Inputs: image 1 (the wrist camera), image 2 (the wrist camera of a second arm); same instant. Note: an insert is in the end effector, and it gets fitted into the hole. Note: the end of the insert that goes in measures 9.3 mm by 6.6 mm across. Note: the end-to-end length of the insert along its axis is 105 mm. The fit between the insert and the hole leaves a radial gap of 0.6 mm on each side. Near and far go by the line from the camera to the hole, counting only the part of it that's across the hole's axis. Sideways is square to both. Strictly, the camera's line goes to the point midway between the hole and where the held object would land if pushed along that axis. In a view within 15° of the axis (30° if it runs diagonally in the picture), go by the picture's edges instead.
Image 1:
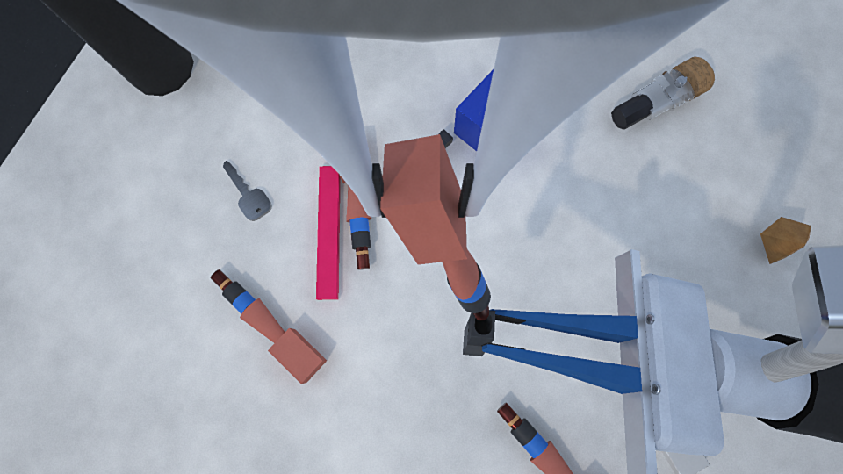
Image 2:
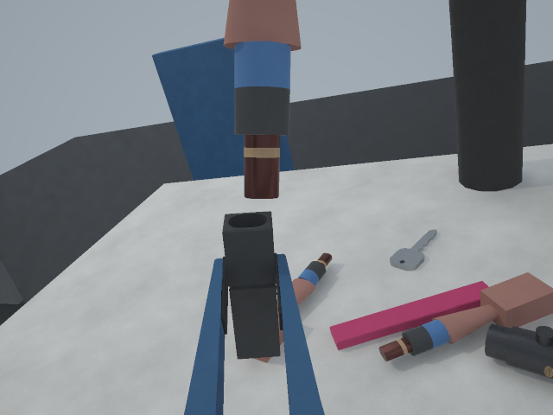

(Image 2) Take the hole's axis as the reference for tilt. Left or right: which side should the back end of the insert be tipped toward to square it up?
Left
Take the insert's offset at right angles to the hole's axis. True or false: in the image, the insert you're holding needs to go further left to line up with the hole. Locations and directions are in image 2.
True
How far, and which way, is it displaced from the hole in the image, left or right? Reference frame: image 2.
4.2 mm right
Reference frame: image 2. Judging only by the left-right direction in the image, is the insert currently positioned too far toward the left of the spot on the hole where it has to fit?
No
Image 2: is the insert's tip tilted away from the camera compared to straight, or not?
no
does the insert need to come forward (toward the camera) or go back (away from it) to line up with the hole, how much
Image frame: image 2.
forward, 1.6 mm
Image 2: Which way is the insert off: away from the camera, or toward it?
away
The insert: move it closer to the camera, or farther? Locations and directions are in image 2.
Closer
